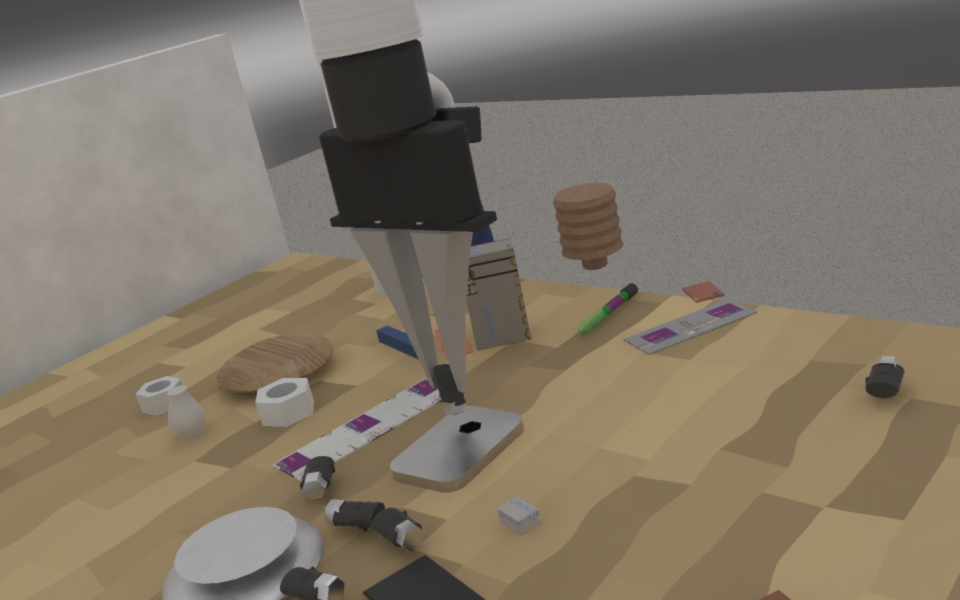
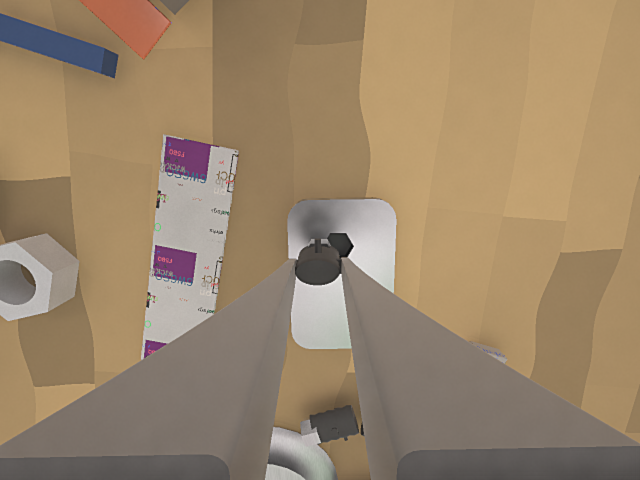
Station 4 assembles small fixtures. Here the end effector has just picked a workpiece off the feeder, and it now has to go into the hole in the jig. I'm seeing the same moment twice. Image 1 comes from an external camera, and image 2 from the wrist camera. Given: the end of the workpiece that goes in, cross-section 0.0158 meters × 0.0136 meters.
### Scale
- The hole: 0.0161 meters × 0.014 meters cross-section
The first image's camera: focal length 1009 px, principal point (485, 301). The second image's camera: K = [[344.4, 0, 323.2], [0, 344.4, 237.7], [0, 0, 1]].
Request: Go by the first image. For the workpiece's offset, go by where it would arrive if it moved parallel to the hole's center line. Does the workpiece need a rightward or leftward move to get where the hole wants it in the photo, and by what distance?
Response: Rightward, 7 mm
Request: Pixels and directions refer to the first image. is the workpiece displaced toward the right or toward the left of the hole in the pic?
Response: toward the left
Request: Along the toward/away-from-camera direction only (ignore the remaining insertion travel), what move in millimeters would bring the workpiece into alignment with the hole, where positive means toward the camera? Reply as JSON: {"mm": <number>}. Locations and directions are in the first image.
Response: {"mm": 7}
